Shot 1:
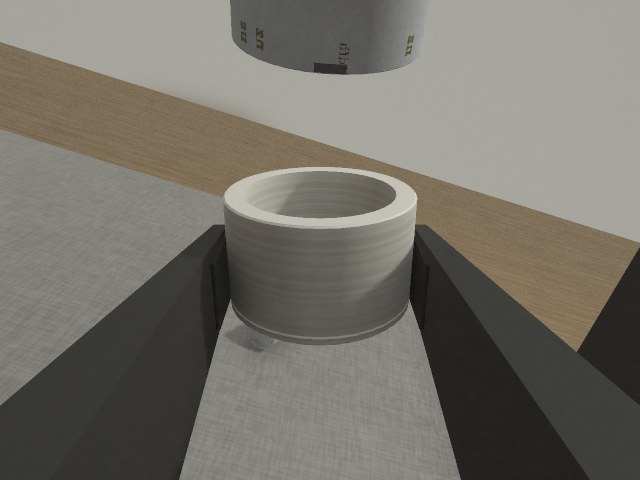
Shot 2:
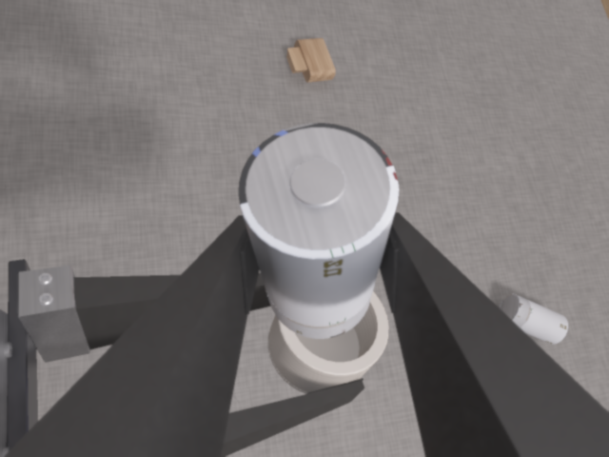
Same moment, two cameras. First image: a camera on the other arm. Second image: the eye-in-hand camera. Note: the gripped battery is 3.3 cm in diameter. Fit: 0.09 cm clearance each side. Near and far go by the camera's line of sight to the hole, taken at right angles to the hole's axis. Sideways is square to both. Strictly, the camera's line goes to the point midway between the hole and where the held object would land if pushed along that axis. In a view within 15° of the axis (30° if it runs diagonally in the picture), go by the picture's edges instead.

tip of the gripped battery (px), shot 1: x=327, y=39
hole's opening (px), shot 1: x=319, y=191
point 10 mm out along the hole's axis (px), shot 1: x=319, y=148
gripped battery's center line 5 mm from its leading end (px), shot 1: x=329, y=9
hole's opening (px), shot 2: x=334, y=318
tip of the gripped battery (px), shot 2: x=319, y=287
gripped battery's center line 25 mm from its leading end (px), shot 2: x=319, y=255
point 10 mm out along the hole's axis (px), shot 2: x=342, y=306
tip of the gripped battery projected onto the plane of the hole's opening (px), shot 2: x=298, y=329
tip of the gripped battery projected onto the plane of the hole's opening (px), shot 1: x=326, y=214
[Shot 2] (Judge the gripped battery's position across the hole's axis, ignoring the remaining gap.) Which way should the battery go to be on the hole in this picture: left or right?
right
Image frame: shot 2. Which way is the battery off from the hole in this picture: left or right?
left
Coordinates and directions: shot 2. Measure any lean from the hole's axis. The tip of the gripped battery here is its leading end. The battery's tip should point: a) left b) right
a
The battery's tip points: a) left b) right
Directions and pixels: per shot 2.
b
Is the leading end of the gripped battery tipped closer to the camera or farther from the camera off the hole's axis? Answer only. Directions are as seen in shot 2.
farther
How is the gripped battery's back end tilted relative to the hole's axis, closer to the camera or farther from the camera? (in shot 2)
closer
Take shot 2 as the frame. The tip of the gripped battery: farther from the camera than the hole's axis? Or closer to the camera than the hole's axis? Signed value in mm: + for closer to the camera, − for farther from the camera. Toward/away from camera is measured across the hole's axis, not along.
+12
